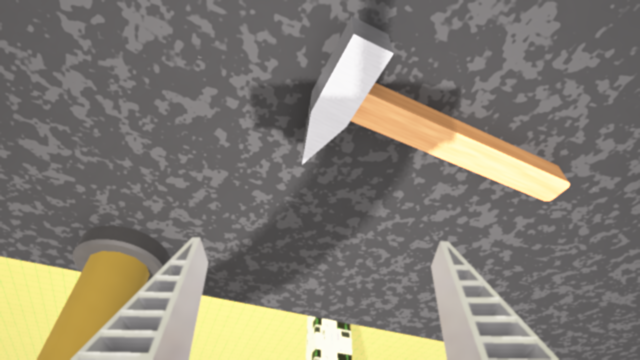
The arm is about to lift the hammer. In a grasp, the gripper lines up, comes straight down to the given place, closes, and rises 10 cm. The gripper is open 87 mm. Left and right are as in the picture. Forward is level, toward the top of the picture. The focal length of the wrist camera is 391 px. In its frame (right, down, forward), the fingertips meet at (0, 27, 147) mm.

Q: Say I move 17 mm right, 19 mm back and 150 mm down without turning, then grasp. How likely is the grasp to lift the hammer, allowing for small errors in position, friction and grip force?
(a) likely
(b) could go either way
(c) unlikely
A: b

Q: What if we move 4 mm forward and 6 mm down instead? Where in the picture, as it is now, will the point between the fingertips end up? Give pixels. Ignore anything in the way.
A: (319, 234)

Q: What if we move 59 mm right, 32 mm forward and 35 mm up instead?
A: (549, 293)

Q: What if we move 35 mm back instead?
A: (319, 300)

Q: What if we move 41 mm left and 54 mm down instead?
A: (235, 158)

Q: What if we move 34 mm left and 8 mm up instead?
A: (224, 270)

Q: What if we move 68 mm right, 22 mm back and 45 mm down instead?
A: (458, 205)

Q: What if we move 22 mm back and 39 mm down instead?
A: (320, 213)

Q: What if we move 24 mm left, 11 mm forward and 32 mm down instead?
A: (263, 173)
